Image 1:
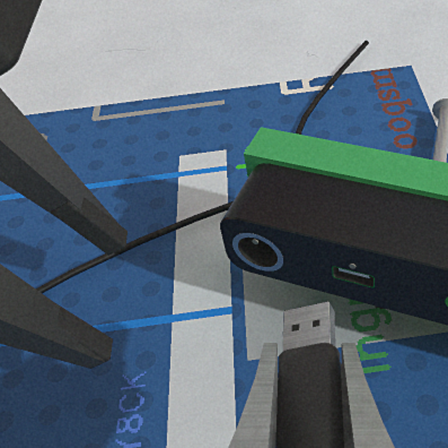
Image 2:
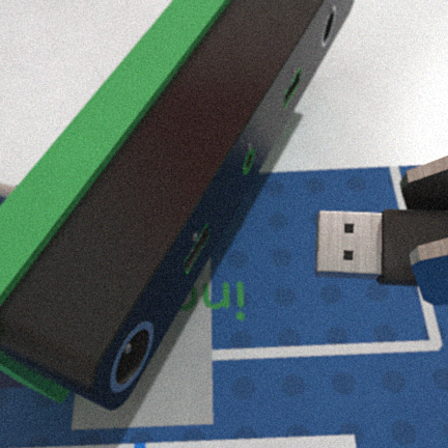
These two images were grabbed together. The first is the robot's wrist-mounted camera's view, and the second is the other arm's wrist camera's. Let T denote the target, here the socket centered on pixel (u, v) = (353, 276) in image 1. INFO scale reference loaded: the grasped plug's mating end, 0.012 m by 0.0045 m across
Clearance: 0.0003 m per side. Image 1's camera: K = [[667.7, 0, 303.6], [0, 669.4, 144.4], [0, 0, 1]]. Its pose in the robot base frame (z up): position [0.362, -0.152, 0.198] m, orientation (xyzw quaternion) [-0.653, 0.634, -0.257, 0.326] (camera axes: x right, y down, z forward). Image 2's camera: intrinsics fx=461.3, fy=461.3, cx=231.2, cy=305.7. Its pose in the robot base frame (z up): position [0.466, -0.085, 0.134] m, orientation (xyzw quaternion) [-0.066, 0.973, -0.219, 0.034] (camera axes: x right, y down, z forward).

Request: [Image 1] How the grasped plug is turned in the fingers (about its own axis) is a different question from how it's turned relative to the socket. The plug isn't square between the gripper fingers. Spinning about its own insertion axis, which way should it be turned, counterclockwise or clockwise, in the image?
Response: clockwise

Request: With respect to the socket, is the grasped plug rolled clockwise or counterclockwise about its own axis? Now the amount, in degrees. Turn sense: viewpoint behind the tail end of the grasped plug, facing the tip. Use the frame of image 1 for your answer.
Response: 15° counterclockwise

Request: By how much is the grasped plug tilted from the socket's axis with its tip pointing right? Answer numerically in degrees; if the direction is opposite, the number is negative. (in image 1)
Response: -20

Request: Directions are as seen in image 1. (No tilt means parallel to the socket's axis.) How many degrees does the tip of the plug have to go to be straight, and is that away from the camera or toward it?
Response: 6°, toward the camera

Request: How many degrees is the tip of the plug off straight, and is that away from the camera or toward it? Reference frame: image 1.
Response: 6°, away from the camera

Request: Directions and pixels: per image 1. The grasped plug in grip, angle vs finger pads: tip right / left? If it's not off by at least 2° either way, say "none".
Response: none

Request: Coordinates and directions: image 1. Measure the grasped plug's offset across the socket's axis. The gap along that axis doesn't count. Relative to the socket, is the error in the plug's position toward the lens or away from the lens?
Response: Toward the lens

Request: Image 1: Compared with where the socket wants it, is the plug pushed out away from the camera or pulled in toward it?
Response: Pulled in
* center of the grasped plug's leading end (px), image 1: [308, 310]
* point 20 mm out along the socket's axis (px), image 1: [331, 332]
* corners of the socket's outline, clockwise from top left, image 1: [332, 266], [373, 276], [373, 287], [333, 277]
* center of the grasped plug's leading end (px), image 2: [316, 244]
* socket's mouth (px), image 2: [196, 249]
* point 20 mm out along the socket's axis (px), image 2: [269, 277]
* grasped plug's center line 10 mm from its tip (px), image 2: [369, 246]
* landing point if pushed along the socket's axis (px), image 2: [182, 194]
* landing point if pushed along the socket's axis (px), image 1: [346, 225]

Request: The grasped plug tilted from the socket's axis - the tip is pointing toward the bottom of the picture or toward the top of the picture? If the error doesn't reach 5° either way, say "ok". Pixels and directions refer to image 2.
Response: down

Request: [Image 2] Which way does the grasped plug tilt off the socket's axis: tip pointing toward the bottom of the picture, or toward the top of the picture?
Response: down
